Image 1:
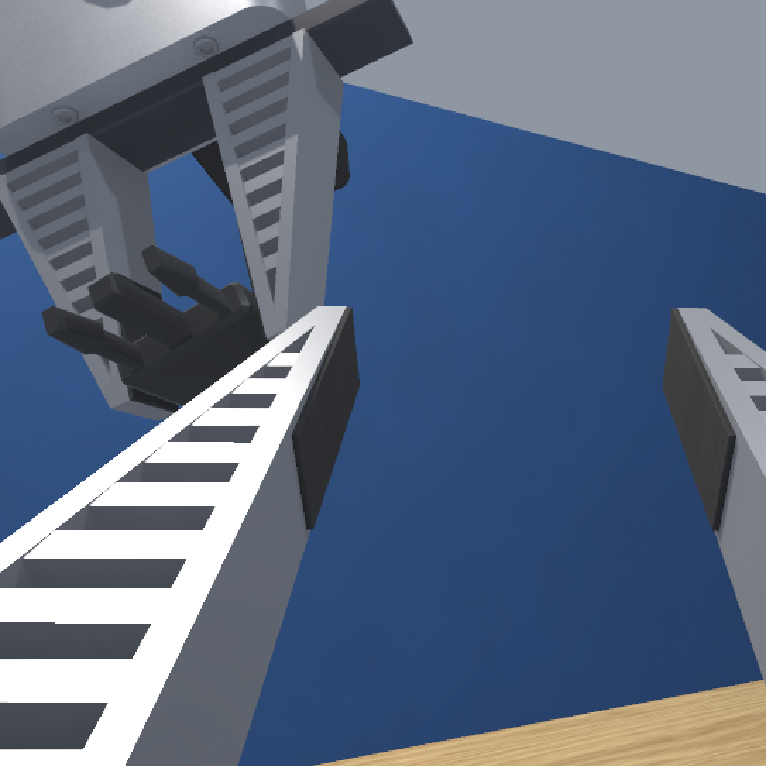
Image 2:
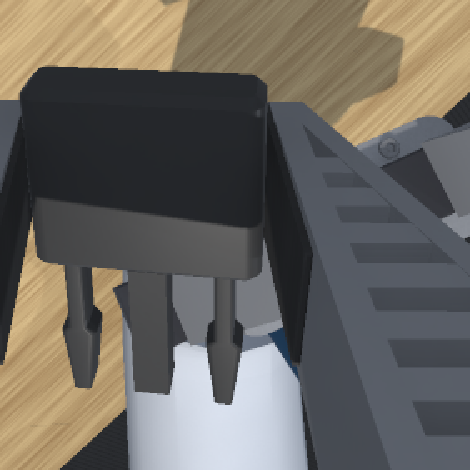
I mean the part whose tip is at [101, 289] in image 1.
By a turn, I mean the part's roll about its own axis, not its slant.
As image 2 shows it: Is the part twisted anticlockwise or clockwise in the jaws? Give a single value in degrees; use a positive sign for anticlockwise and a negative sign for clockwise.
-10
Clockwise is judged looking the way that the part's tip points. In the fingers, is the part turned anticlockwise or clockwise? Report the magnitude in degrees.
10° clockwise
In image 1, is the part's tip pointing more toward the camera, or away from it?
Toward
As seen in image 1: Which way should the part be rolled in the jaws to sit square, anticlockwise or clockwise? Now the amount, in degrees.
10° clockwise
